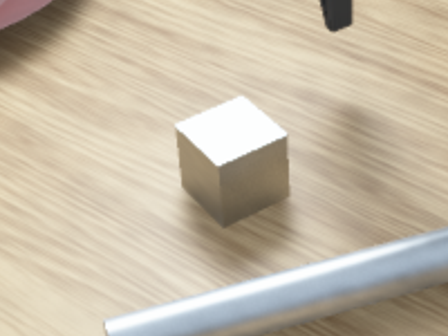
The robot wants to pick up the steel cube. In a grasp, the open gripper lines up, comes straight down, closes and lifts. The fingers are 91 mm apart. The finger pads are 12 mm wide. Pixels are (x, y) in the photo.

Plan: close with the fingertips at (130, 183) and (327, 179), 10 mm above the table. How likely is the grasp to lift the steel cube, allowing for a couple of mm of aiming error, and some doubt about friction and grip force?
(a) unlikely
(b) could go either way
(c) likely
c
